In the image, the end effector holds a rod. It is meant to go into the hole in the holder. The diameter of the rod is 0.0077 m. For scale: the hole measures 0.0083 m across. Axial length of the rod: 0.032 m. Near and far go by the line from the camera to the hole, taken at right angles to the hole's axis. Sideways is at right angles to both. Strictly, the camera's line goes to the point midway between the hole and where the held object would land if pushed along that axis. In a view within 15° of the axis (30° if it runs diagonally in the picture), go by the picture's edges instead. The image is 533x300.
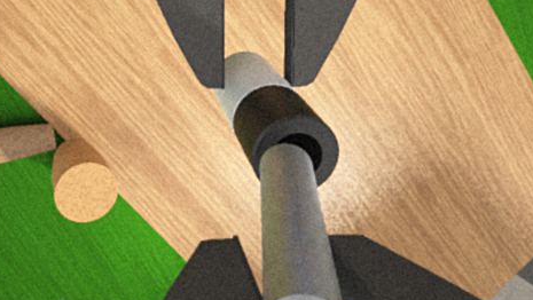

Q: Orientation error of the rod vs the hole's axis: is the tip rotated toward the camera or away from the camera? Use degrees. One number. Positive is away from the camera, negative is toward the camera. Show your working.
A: Tip at x=285, y=167
20 mm back along its center line: x=295, y=248
If it were straight, that would be at x=339, y=252
The difference has a component of 21.2 px toward the camera
At about 7.37 px/mm, that's 21.2 / 7.37 = 2.9 mm
Its tail end leans asin(2.9 / 20) = 8° that way, so its tip points away from the camera
=> 8
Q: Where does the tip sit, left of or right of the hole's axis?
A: left
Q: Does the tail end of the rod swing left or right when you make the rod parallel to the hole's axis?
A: right
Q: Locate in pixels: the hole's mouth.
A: x=296, y=157
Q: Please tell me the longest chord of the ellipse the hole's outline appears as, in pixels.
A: 54 px
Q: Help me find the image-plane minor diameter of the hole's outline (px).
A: 47 px
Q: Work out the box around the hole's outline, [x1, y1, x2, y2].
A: [270, 132, 322, 180]
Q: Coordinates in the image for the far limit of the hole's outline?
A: x=309, y=176
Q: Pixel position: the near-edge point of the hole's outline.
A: x=283, y=137
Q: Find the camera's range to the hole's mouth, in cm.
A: 9.0 cm
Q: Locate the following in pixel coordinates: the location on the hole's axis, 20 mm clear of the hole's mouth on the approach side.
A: x=351, y=235
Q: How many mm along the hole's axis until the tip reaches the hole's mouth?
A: 3.0 mm
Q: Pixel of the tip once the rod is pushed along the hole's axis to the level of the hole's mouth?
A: x=279, y=157
